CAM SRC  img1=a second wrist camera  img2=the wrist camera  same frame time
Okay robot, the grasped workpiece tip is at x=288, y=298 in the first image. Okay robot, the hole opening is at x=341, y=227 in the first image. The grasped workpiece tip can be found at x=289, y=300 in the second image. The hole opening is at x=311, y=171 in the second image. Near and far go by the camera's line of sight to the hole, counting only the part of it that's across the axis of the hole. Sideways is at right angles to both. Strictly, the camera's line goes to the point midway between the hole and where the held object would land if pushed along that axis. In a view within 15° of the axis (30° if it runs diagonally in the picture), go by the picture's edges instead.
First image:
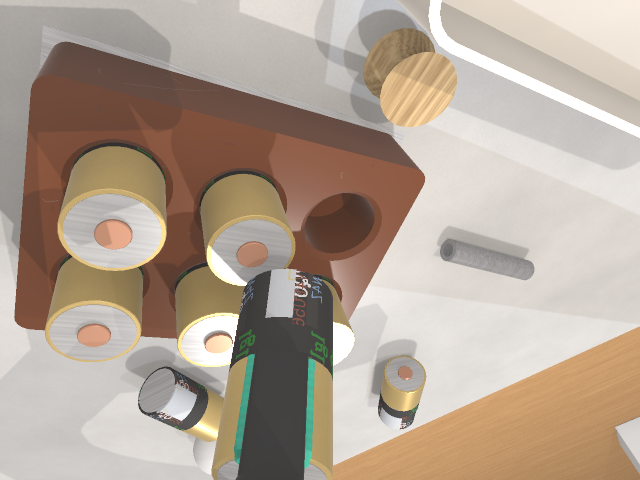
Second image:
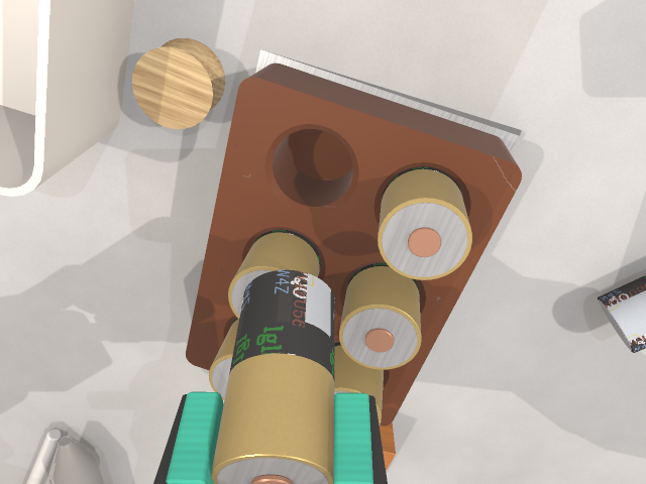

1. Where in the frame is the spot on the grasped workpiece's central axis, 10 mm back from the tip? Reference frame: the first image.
x=285, y=326

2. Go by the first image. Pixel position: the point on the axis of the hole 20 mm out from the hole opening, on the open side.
x=359, y=262

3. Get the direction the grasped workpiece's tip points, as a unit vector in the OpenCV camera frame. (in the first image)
[0.02, -0.68, 0.73]

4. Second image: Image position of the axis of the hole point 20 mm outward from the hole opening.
x=299, y=195

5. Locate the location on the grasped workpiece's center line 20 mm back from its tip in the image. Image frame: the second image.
x=283, y=360

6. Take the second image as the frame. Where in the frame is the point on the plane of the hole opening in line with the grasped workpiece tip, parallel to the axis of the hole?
x=309, y=244

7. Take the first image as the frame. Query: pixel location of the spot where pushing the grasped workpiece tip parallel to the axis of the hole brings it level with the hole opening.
x=267, y=230

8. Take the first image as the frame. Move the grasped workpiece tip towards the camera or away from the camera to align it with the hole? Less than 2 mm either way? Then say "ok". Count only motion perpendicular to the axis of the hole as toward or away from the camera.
Away

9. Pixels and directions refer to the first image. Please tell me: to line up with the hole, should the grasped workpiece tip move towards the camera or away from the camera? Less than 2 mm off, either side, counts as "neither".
Away

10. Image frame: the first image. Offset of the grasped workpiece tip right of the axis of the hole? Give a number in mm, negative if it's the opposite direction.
-24

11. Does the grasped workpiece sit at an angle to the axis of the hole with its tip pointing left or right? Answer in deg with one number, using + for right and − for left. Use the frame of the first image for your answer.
17

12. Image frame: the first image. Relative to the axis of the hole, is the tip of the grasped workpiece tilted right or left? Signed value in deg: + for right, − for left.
17

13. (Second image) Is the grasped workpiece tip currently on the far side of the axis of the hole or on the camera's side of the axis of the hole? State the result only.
Far side
